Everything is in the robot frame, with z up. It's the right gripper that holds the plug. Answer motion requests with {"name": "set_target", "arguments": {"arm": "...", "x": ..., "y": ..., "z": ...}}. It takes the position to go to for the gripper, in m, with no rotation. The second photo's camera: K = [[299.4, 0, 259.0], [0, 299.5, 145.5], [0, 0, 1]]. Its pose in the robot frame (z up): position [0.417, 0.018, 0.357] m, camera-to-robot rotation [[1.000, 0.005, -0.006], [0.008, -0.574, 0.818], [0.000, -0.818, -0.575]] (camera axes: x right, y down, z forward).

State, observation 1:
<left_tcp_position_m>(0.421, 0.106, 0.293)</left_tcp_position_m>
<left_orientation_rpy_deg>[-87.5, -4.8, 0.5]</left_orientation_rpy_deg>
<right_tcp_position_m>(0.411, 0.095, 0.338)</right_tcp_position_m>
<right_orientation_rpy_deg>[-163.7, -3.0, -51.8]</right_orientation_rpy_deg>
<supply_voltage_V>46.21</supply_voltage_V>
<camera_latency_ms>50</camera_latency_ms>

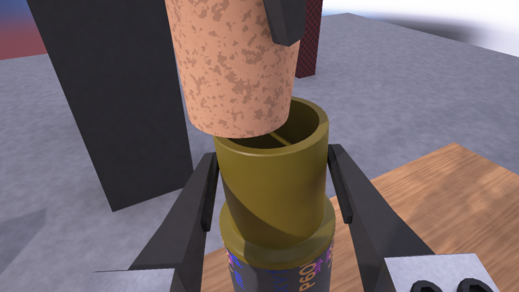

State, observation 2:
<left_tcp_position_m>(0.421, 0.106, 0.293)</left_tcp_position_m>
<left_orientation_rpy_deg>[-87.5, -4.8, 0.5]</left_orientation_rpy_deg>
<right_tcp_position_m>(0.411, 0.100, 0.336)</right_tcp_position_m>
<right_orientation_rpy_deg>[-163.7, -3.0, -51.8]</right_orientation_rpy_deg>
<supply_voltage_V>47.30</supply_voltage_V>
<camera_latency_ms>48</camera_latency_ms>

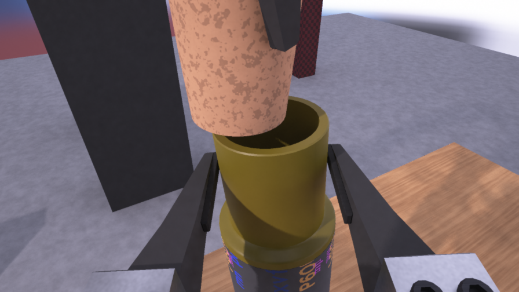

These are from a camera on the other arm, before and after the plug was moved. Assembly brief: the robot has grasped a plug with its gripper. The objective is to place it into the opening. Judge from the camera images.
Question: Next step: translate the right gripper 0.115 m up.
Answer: {"name": "set_target", "arguments": {"arm": "right", "x": 0.411, "y": 0.100, "z": 0.451}}
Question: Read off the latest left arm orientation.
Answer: [-87.5, -4.8, 0.5]
